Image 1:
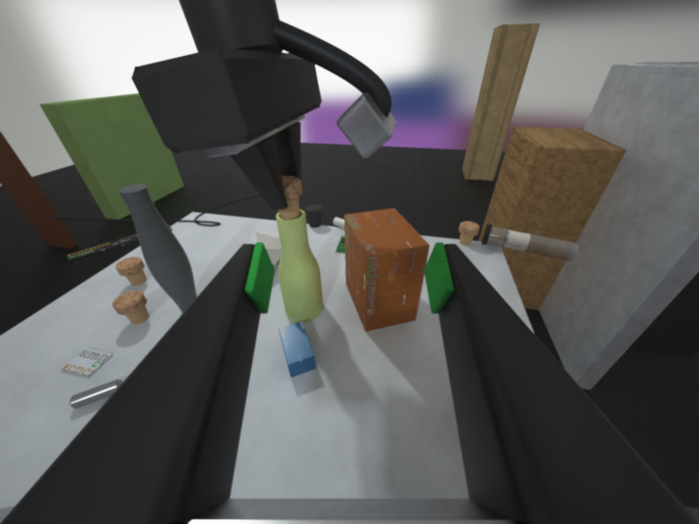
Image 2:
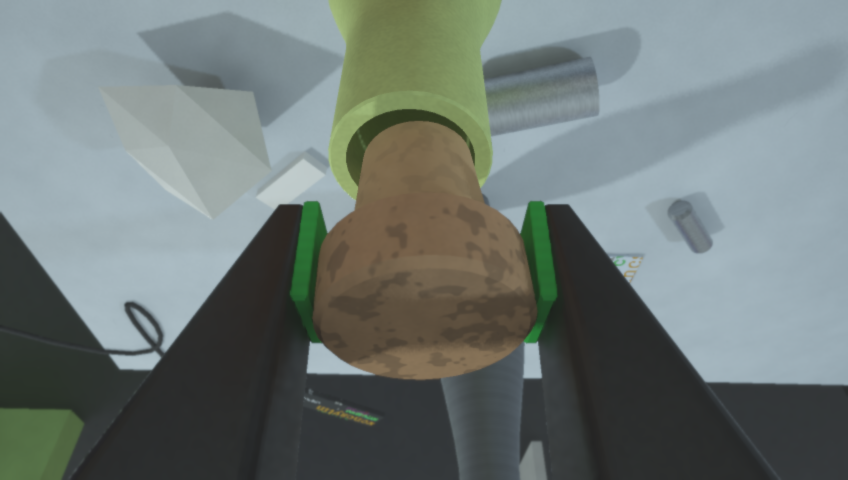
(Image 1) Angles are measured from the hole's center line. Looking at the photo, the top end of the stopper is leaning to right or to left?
left
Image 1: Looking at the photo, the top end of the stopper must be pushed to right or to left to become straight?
right
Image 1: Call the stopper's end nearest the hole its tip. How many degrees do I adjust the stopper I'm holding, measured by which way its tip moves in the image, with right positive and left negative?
-1.7°
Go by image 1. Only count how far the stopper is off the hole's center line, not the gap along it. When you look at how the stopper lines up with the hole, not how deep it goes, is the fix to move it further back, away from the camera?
Yes
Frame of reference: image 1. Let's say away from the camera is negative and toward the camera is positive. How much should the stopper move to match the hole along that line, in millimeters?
-1 mm
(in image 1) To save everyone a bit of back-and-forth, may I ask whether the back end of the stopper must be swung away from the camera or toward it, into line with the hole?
Away
